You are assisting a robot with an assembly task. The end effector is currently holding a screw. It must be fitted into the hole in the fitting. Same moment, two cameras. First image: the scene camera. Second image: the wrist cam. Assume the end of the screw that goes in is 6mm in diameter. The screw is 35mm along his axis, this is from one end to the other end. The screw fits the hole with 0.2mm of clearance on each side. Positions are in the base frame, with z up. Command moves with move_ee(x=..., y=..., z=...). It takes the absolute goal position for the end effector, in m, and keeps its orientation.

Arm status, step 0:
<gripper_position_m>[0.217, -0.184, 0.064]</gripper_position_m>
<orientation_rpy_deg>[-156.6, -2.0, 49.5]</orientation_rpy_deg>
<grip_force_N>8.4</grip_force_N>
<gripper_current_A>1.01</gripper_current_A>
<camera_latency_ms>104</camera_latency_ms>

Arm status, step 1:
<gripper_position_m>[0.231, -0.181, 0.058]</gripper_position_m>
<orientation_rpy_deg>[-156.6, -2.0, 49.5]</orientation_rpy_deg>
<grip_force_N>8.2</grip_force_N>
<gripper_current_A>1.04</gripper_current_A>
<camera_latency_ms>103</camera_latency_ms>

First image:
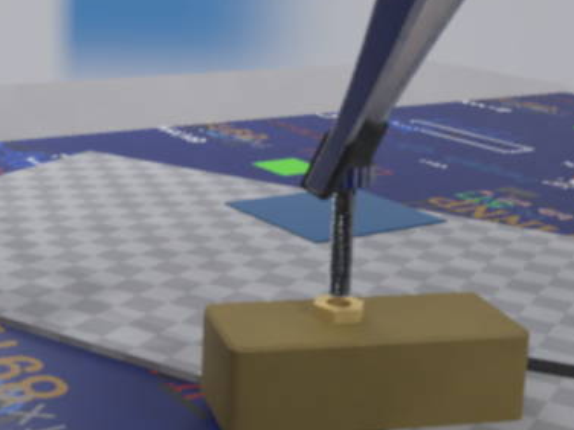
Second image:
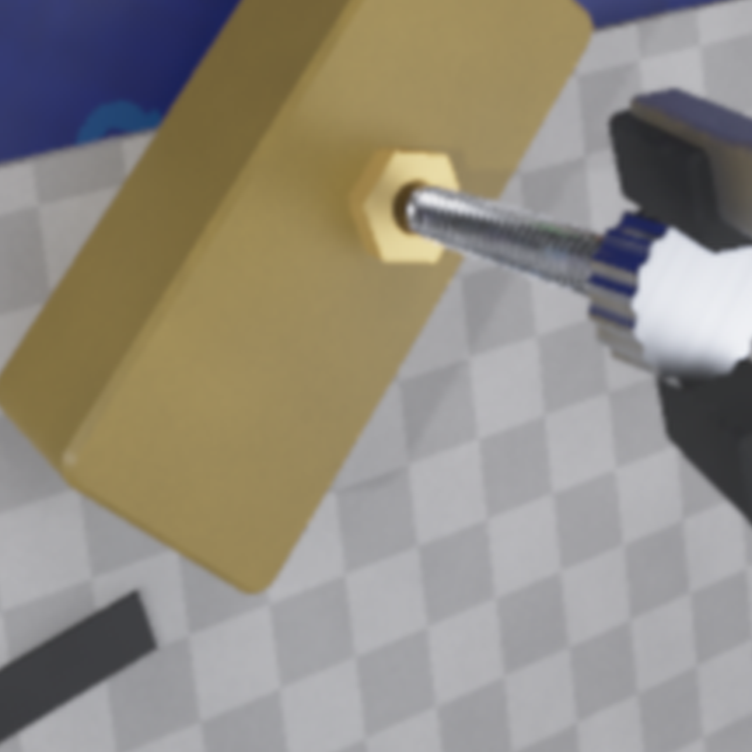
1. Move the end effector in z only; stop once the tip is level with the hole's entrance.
move_ee(x=0.231, y=-0.181, z=0.056)

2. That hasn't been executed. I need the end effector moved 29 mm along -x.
move_ee(x=0.202, y=-0.181, z=0.058)

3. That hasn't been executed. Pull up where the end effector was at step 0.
[0.217, -0.184, 0.064]
